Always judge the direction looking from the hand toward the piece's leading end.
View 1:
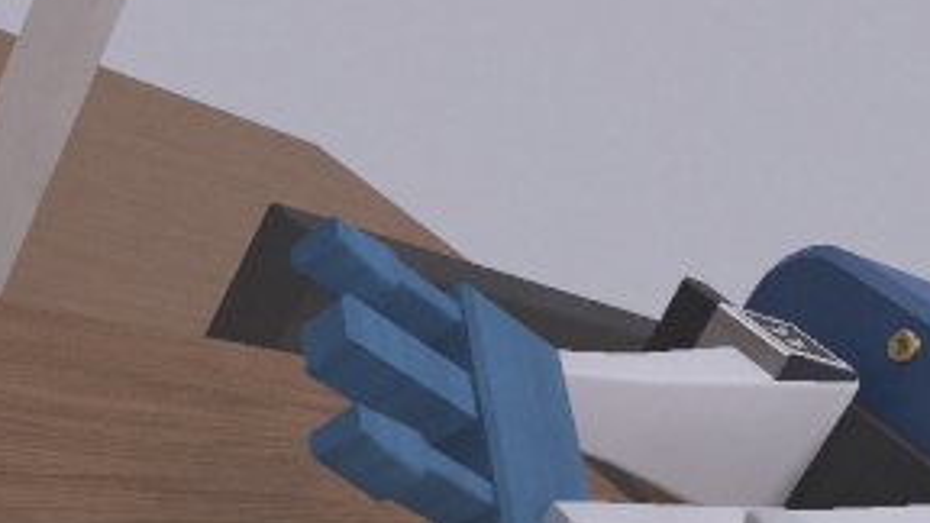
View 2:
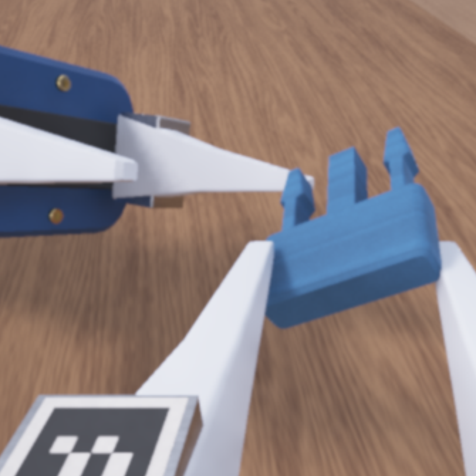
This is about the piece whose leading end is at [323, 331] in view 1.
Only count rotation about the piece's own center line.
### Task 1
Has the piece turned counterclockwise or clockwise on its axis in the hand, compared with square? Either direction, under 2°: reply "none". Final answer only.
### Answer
counterclockwise
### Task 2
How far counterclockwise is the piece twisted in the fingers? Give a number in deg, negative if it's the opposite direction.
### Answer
26
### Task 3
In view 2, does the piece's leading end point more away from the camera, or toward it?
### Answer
away
